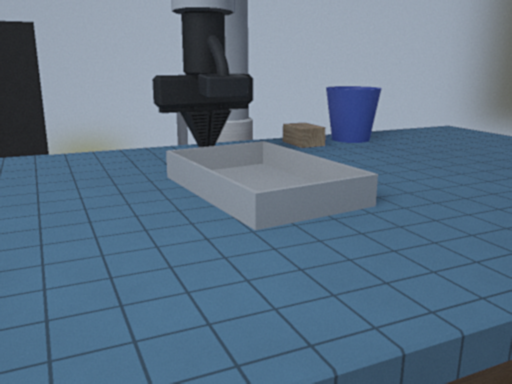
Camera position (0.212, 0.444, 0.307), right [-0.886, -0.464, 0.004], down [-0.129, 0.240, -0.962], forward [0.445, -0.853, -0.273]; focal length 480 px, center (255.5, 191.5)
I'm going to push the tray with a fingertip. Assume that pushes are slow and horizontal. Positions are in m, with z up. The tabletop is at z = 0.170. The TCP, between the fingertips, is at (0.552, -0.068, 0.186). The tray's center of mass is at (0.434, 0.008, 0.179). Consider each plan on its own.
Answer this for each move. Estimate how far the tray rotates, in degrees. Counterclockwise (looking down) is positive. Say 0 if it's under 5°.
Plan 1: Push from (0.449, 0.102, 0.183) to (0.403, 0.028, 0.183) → 25
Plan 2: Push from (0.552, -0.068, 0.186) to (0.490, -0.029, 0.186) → 0
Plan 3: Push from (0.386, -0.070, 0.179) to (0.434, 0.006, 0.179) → 0
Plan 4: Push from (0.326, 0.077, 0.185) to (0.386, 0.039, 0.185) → 0
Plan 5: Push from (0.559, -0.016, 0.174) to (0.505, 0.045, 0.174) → 20
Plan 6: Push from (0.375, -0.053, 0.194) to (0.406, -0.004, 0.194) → -8
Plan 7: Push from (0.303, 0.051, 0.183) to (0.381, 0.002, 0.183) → 7
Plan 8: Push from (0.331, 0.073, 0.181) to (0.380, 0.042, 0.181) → 0
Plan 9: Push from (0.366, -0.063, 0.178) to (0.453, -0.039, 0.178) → 23
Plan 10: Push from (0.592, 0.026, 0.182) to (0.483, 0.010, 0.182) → -17
